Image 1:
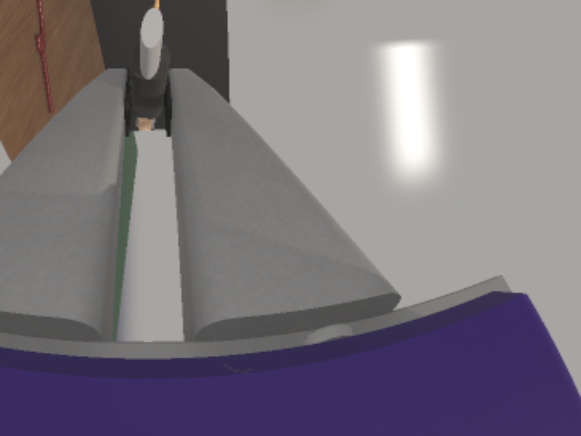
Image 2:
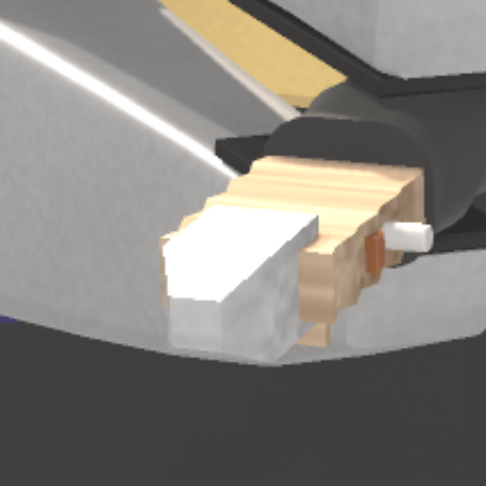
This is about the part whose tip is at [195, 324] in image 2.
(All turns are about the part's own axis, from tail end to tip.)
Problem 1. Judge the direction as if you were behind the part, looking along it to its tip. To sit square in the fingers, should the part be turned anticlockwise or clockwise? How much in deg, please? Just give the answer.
Anticlockwise, 7°
